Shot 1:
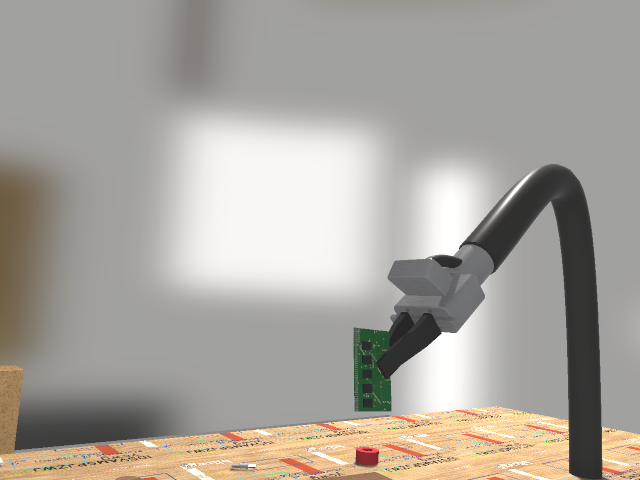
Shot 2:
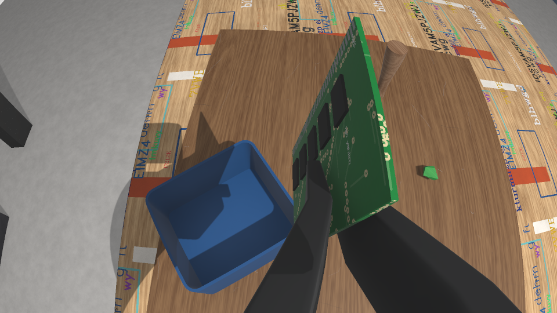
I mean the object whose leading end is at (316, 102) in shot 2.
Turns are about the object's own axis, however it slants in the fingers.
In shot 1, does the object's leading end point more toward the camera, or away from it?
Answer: Toward
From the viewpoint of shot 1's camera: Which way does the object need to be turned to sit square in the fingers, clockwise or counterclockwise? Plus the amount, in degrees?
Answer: Clockwise, 9.2 deg
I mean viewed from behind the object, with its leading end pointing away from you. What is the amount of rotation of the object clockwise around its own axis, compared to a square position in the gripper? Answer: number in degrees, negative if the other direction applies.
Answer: 9.2
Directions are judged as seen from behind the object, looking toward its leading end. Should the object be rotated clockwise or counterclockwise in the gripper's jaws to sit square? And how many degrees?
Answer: Counterclockwise, 9.2 deg
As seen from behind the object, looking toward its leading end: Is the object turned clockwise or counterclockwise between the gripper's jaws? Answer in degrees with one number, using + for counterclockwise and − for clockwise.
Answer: -9.2
